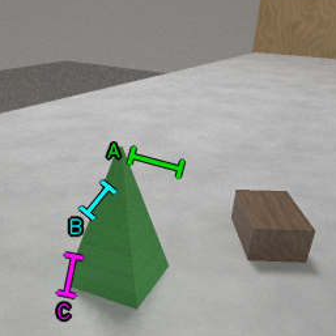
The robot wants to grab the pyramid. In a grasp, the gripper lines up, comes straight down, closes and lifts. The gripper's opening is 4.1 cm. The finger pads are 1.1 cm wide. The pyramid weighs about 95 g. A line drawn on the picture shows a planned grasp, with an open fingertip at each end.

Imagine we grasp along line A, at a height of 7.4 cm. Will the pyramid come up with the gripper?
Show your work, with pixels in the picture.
Open fingertips: [131, 155] and [180, 169]
Way in: clear.
Between the pads: nothing. They close 2.7 cm to the side of it.
Answer: No
